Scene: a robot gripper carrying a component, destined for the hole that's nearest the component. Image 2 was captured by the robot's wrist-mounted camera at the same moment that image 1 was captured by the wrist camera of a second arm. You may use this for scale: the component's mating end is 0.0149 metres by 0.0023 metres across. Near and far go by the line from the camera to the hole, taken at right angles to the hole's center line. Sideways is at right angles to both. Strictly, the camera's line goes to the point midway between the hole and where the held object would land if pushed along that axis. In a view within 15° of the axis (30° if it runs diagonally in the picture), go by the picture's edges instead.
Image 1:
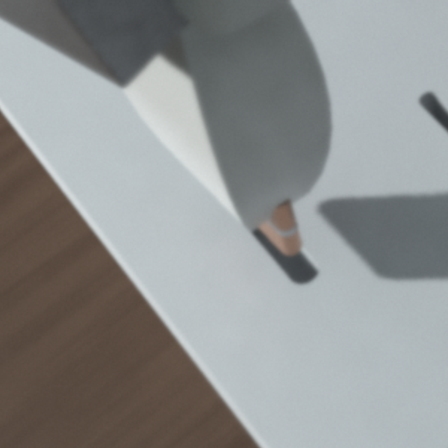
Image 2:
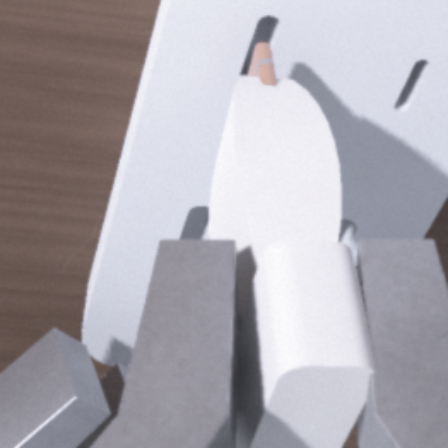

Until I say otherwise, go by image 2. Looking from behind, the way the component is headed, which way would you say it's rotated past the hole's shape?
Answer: Counterclockwise.
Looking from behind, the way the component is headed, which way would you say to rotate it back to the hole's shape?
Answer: Clockwise.
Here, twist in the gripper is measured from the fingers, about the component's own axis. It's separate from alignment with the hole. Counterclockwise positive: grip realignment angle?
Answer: +12°
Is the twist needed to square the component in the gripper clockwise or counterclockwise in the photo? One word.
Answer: counterclockwise
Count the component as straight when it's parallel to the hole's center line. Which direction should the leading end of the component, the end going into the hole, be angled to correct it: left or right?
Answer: right
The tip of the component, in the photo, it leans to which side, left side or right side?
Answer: left
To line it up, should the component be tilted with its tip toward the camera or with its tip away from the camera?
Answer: Tilt it 3° with its tip away from the camera.
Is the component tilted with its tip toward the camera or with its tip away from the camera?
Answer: It's tilted 3° with its tip toward the camera.
